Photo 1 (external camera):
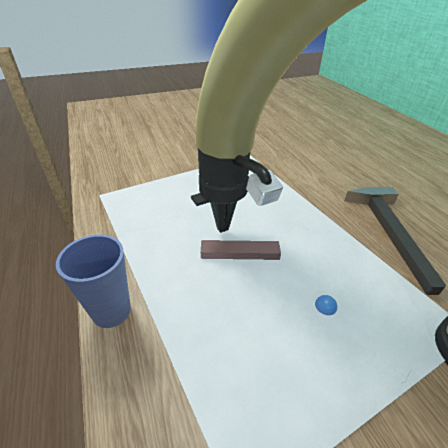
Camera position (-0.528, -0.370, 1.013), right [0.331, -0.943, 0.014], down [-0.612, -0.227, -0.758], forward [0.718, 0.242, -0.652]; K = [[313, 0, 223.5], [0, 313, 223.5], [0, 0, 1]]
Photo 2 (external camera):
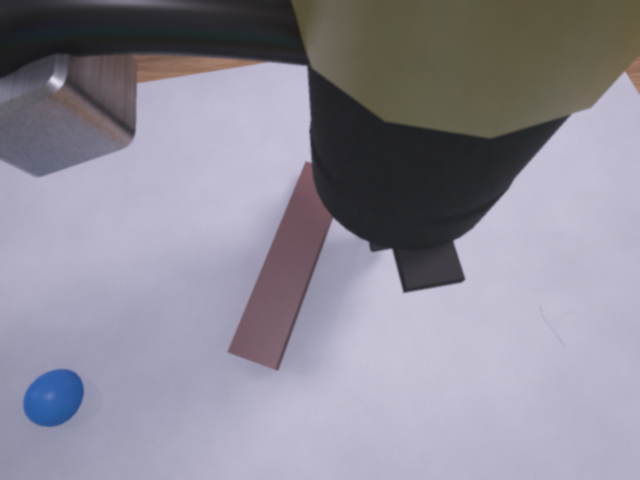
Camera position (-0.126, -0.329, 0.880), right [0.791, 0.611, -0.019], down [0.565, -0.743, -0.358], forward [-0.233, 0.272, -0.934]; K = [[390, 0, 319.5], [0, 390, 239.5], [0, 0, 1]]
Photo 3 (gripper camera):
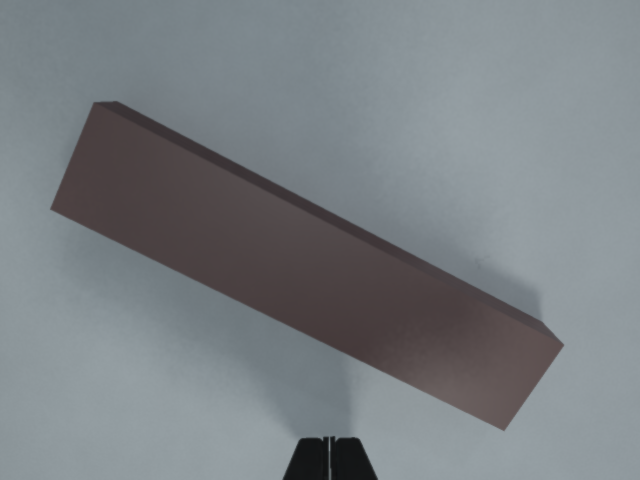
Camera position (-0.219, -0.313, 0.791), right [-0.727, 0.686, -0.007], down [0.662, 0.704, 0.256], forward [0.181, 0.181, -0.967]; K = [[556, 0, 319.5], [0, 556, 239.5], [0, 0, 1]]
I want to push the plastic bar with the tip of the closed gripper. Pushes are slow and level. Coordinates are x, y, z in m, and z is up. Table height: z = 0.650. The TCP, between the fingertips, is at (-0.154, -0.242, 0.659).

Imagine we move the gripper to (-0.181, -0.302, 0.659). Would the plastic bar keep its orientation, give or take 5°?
No
